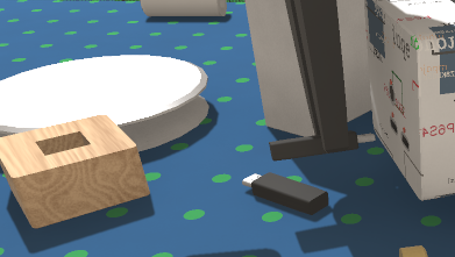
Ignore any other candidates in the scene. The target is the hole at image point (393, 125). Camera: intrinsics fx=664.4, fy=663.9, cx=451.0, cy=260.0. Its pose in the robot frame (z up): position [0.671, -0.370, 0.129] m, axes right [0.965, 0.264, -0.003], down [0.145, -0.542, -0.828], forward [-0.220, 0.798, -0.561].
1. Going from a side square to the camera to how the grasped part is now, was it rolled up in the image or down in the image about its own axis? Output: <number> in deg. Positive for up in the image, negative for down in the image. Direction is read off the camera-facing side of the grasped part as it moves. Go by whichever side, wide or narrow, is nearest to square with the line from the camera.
-5
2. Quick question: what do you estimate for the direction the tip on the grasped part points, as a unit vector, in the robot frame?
[0.82, 0.57, 0.00]
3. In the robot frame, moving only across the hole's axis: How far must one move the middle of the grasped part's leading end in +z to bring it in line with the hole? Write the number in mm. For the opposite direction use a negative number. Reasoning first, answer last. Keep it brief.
Move down in the image ≈ -3.1 mm, along [0.23, -0.33, -0.92]
Move away from the camera ≈ -3.2 mm, along [-0.52, 0.75, -0.40]
z: -3.1 × -0.92 + -3.2 × -0.4 = 4.1 mm
Final answer: 4.1
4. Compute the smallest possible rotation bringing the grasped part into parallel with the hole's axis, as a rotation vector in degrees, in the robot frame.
[0, 0, 0]
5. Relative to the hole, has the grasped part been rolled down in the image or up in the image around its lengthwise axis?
Up
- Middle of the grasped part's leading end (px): (373, 136)
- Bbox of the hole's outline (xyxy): [390, 118, 396, 132]
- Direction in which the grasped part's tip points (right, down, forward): [0.94, -0.19, 0.28]
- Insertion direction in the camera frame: [0.94, -0.19, 0.28]
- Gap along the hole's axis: 7.8 mm
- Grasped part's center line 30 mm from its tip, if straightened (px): (293, 148)
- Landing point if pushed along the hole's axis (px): (393, 134)
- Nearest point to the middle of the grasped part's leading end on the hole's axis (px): (373, 128)
